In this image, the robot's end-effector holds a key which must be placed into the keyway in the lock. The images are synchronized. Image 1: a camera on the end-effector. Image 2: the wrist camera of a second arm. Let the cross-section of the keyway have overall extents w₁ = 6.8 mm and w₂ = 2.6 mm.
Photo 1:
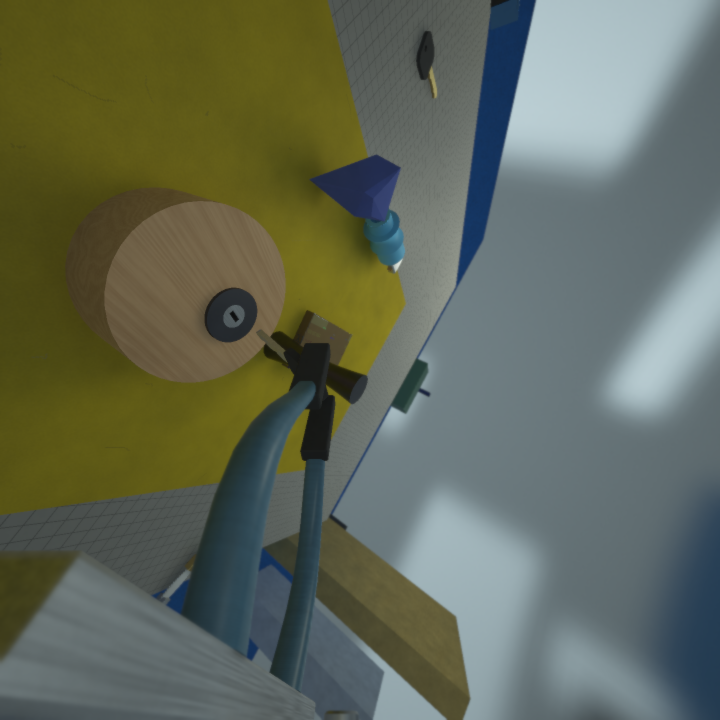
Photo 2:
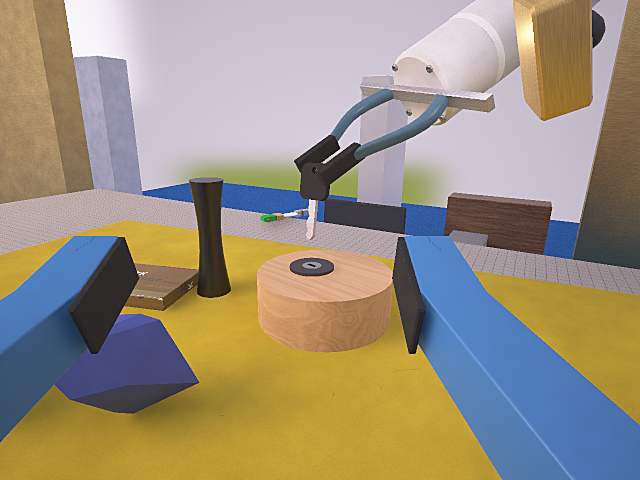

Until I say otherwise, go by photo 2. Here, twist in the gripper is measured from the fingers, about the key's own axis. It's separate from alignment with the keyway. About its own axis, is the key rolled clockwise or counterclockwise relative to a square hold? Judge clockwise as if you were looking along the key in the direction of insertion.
counterclockwise

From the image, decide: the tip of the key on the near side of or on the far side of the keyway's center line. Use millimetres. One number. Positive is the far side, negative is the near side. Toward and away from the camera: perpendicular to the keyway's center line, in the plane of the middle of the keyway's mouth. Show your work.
Photo 2: tip at (309,239), keyway at (311,265)
Photo 1: tip at (258,332), keyway at (234,316)
Let g be the gap along the axis, d the offset away from photo 2's camera, and s the offset to the right in photo 2
s ≈ -1.5 mm
In photo 2 it looks 17.0 mm out along the axis: 0.93 g + 0.36 d = 17.0
In photo 1 it looks 1.4 mm across the axis (down is positive): 0.94 d + 0.34 s = 1.4
Solving: g = 17.5 mm, d = 2.0 mm
Final answer: 2.0

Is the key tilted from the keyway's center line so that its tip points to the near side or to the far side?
near side

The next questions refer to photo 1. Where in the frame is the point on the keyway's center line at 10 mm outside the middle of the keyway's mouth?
(247,323)

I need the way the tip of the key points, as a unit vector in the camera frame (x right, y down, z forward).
[-0.73, -0.55, 0.39]

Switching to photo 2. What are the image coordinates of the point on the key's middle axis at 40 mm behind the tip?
(315,178)

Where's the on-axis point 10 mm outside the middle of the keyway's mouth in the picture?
(312,251)

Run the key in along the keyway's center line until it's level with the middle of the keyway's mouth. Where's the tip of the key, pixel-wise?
(309,264)

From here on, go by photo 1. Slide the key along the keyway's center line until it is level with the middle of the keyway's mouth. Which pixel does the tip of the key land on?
(235,320)

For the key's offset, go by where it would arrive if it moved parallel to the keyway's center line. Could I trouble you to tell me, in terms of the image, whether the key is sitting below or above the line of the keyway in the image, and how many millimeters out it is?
Below, 1.4 mm

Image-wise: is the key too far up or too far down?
Too far down
